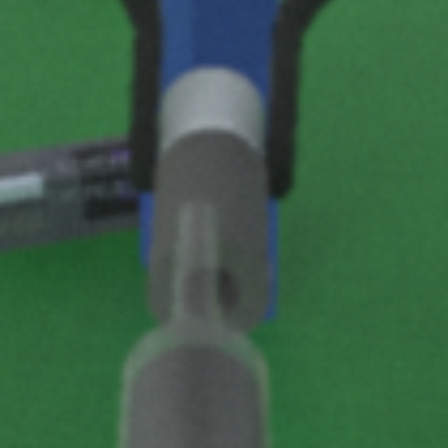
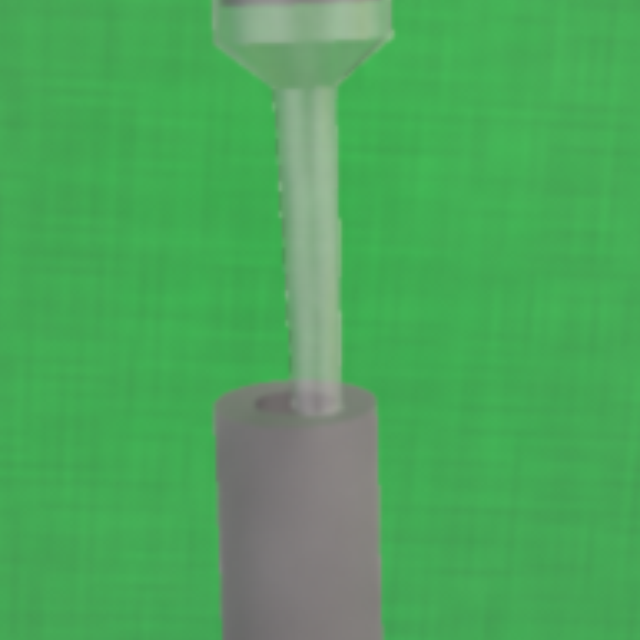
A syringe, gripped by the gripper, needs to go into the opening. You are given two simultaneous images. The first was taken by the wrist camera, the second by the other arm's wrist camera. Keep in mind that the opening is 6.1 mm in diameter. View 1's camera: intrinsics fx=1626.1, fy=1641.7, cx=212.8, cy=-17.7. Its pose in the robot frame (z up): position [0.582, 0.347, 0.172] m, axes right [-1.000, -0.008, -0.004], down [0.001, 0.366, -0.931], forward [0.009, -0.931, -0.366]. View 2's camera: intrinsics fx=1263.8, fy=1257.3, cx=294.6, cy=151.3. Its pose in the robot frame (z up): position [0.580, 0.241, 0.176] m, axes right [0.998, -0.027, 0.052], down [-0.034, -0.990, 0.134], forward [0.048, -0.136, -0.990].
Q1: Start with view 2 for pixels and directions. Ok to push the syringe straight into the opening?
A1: Not yet. Move the syringe 1.5 mm to the left and 10.3 mm further from the camera. Then push it straight in.
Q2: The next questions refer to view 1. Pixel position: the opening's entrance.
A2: (209, 293)
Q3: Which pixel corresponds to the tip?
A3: (197, 216)
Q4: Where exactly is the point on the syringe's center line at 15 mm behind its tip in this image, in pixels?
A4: (196, 310)
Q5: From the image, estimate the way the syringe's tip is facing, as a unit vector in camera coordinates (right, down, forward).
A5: [0.00, -0.40, 0.92]
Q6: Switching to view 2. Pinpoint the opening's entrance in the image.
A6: (295, 402)
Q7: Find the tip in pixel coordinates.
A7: (317, 407)
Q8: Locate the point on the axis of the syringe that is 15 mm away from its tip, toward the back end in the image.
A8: (308, 183)
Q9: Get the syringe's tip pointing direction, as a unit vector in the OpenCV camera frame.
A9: [0.04, 0.99, 0.10]
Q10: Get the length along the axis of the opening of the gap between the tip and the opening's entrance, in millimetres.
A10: 2.7
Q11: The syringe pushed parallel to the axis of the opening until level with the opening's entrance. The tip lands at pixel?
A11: (318, 447)
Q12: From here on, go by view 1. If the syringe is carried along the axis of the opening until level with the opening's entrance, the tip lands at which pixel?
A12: (197, 200)
